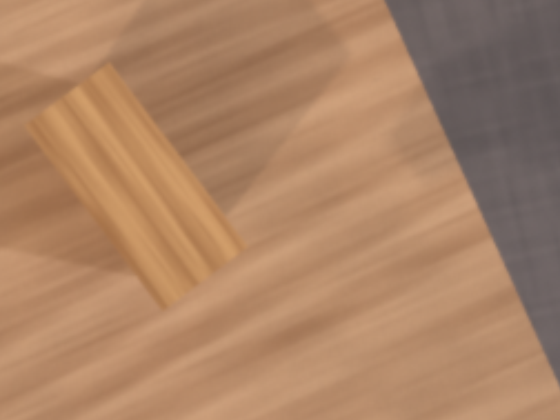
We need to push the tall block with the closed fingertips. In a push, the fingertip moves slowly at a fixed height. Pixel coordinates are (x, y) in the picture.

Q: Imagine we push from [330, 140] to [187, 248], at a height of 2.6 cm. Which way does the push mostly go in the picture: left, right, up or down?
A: left

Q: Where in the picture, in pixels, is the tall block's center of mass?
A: [133, 185]

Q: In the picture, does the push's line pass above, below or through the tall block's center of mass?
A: Below it

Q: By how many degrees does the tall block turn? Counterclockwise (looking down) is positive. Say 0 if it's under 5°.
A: -35
